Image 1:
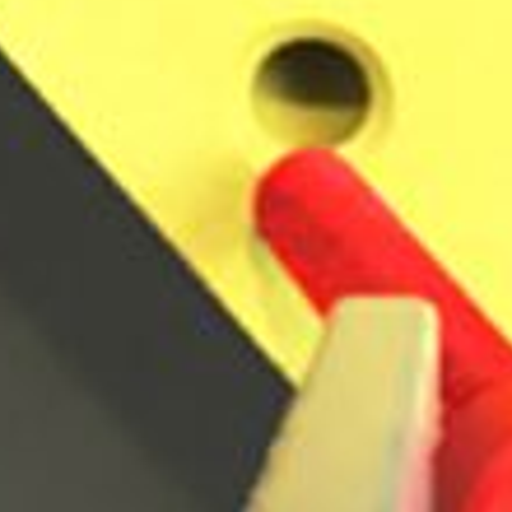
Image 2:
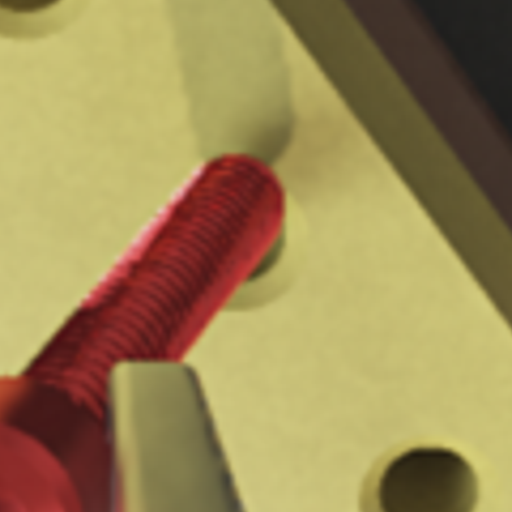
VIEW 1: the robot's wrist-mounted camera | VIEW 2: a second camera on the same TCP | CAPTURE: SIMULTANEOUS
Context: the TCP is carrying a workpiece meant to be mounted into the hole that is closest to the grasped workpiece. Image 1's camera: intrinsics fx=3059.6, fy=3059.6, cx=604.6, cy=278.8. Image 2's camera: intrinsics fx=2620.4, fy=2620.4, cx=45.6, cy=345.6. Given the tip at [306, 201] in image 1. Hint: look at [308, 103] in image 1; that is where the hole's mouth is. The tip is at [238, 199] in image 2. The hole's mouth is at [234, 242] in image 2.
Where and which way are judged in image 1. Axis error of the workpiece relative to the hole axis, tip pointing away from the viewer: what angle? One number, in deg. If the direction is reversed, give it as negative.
3
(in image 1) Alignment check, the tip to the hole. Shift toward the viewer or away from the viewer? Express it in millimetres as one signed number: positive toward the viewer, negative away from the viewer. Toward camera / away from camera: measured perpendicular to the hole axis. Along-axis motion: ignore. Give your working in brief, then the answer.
Image 1: tip at [306, 201], hole at [308, 103]
Image 2: tip at [238, 199], hole at [234, 242]
Let g be the gap along the axis, d the offset away from image 1's camera, and s the offset to the right in image 1
s ≈ 0.5 mm
In image 1 it looks 4.8 mm out along the axis: 0.3 g + 0.96 d - 0.01 s = 4.8
In image 2 it looks -2.4 mm out along the axis: 0.34 g - 0.92 d - 0.21 s = -2.4
Solving: g = 3.7 mm, d = 3.9 mm
Answer: 3.9
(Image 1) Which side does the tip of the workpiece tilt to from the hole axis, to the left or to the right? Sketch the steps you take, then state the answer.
Tip at [306, 201]
30 mm back along its center line: [483, 416]
If it were straight, that would be at [277, 442]
The difference has a component of 201.6 px to the right
At about 24.74 px/mm, that's 201.6 / 24.74 = 8.1 mm
Its back end leans asin(8.1 / 30) = 16° that way, so its tip points to the left
Answer: Left
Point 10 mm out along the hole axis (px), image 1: [300, 165]
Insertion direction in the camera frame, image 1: [-0.05, -0.35, 0.94]
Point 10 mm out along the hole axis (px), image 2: [236, 304]
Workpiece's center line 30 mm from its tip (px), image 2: [71, 406]
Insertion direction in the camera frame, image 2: [0.05, -0.38, 0.92]
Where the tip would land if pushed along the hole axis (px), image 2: [237, 179]
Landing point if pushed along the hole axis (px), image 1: [309, 178]
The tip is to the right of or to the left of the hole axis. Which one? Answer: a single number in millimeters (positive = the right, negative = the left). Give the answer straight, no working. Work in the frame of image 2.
0.4
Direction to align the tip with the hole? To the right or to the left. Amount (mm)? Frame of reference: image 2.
Left, 0.4 mm
